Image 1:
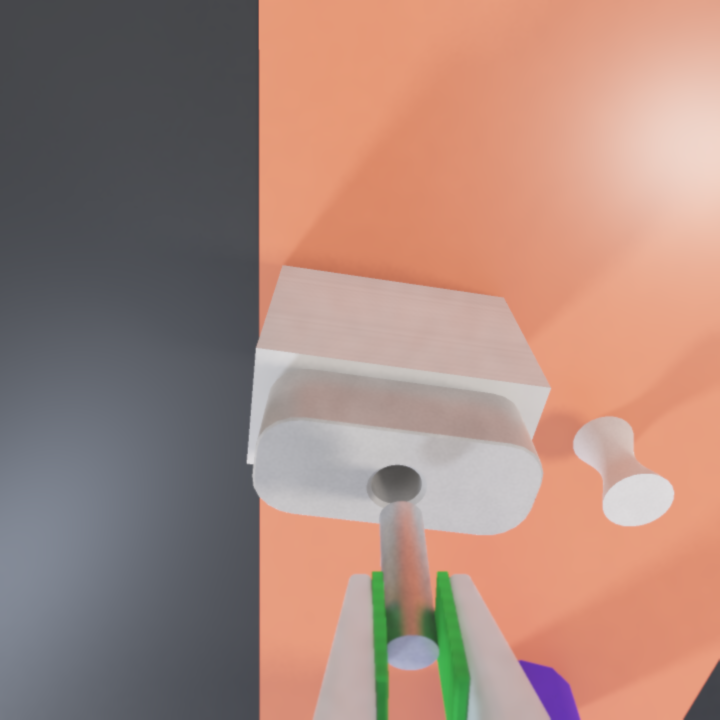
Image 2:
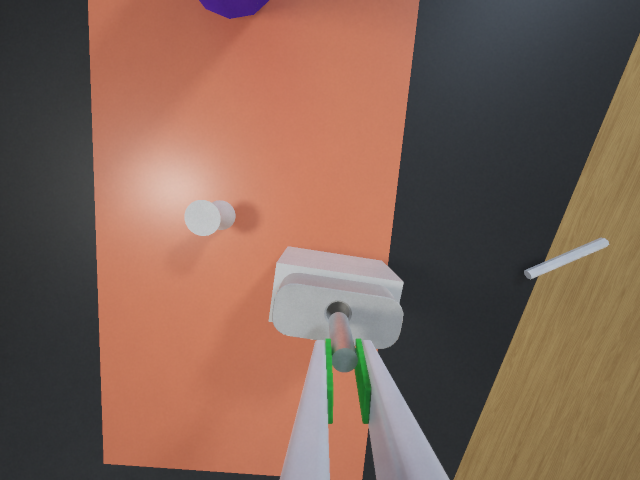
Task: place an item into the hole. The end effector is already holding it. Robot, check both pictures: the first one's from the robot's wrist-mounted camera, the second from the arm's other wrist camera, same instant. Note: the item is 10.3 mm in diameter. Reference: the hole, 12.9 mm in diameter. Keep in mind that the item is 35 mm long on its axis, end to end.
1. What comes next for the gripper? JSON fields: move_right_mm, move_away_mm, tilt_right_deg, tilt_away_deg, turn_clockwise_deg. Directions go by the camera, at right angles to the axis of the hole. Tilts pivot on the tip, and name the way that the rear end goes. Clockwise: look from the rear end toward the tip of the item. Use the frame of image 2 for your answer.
{"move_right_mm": 0.4, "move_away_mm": 0.2, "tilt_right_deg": 0, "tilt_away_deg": 0, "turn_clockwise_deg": 0}
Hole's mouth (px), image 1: x=396, y=487
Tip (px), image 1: x=400, y=517
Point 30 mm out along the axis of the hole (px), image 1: x=404, y=586
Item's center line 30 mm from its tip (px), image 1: x=409, y=630
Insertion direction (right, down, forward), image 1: [0.00, -0.49, 0.87]
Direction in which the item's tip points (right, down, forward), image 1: [0.00, -0.49, 0.87]
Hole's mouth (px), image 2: x=338, y=313
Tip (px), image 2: x=338, y=321
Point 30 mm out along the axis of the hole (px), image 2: x=342, y=341
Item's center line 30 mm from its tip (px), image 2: x=343, y=353
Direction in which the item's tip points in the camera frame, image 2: [0.00, -0.14, 0.99]
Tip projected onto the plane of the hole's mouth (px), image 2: x=337, y=313
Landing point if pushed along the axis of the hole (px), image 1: x=398, y=488
